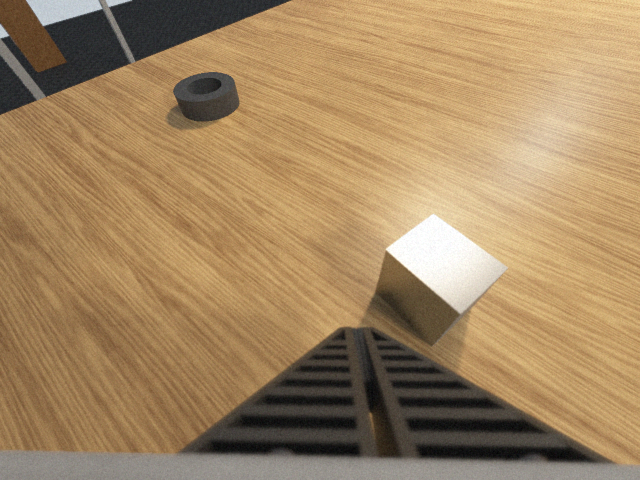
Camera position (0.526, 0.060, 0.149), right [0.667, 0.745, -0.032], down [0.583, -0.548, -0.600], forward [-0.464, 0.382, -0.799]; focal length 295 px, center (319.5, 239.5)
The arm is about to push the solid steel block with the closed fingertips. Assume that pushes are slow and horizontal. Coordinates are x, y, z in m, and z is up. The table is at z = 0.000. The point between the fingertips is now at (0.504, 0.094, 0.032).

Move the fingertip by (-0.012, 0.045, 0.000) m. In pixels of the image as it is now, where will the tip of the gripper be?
(404, 256)

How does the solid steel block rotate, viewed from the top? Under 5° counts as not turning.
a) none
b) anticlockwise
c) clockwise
c
